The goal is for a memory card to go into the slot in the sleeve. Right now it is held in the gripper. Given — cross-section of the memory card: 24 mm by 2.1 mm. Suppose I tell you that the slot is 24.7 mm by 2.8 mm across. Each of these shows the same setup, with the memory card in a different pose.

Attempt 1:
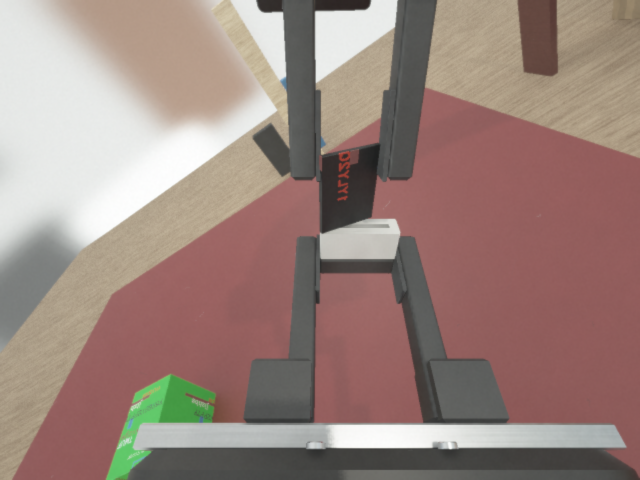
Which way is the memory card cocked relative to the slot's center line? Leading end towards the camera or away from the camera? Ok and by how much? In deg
0°
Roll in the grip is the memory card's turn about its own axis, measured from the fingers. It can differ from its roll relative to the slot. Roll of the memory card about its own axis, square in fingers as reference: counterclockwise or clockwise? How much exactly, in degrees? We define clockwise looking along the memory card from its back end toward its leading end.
28° counterclockwise

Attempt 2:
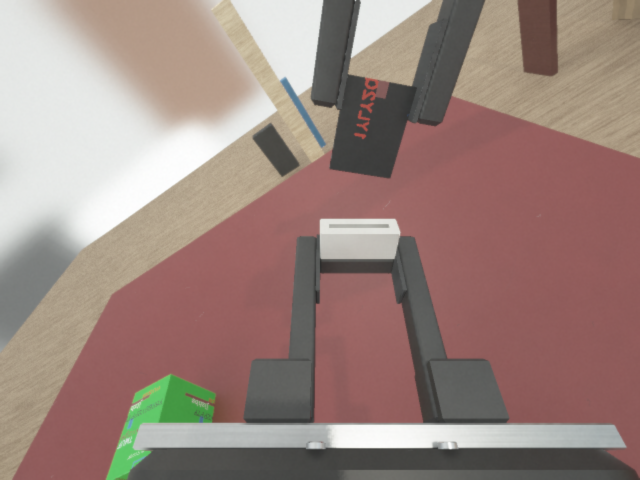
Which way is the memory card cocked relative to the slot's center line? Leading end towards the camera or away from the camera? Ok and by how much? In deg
10° towards
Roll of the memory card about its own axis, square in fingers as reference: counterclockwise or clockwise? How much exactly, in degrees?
0°

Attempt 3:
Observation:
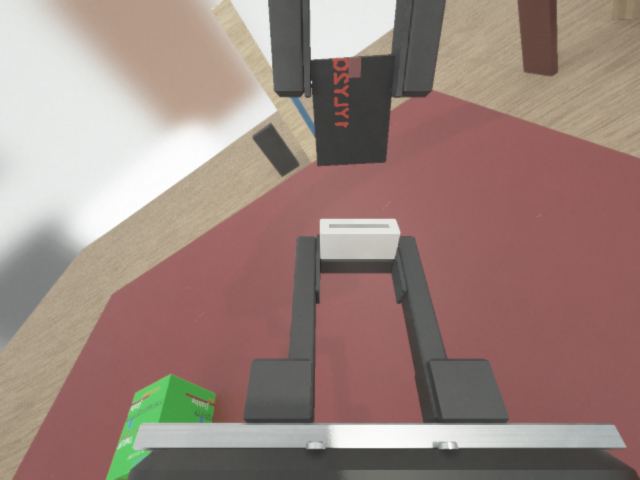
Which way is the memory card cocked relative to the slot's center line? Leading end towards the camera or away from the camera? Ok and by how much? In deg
1° towards
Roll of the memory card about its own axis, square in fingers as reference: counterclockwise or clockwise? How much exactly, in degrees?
0°

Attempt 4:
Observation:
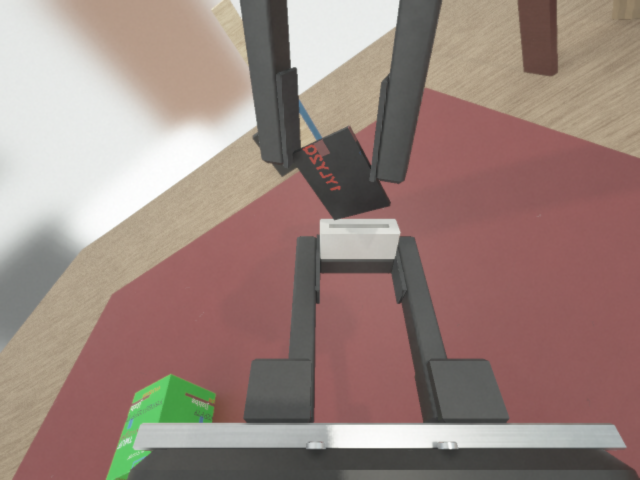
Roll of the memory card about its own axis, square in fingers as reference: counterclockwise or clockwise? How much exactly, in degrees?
3° counterclockwise

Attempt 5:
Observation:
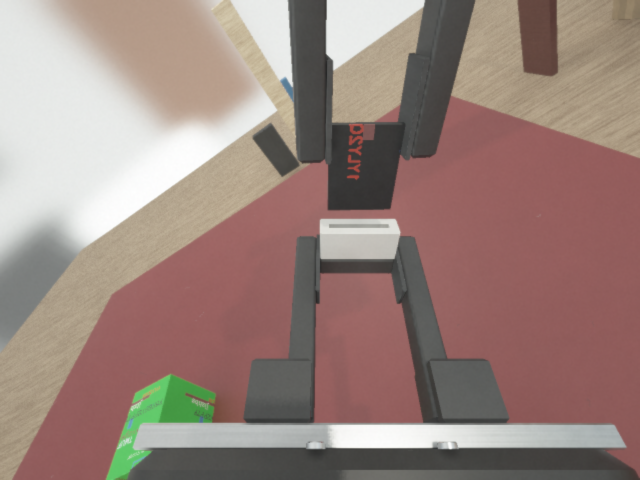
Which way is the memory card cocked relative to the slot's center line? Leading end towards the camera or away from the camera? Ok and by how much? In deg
1° towards
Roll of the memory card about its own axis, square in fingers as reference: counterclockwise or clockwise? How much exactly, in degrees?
5° clockwise
